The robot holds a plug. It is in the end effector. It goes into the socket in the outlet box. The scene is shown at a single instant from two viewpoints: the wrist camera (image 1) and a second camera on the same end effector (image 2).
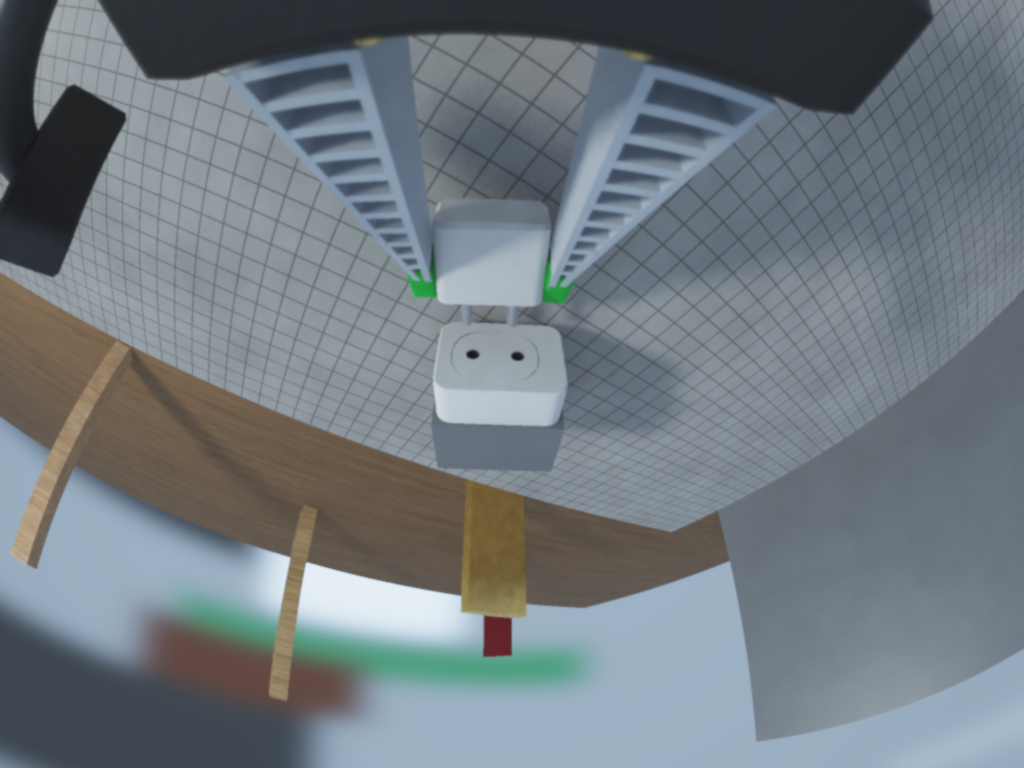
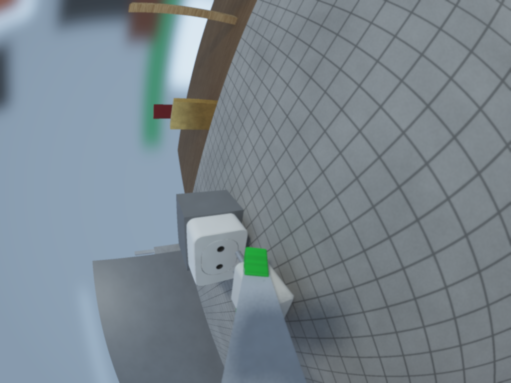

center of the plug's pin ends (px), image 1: (489, 323)
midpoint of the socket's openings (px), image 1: (495, 355)
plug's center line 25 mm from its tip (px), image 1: (490, 276)
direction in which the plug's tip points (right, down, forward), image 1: [-0.04, 0.63, 0.77]
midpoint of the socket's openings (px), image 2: (220, 258)
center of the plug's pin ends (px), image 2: (236, 261)
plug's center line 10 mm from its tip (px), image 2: (241, 271)
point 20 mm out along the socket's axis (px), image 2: (230, 277)
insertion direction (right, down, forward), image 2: [-0.46, -0.43, 0.77]
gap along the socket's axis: 9.7 mm
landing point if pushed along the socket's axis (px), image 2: (231, 253)
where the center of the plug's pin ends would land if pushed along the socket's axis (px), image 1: (488, 340)
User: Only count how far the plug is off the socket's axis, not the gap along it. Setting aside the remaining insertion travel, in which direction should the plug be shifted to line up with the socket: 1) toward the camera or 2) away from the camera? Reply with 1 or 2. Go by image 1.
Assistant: 1
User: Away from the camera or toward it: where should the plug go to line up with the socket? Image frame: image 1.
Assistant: Toward it
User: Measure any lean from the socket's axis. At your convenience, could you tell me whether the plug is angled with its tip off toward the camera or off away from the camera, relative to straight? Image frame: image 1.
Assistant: Away
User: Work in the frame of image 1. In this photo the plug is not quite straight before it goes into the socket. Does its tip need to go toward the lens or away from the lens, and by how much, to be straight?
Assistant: Toward the lens, 1.9°
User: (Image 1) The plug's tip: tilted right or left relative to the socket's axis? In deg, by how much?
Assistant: right, 1.1°
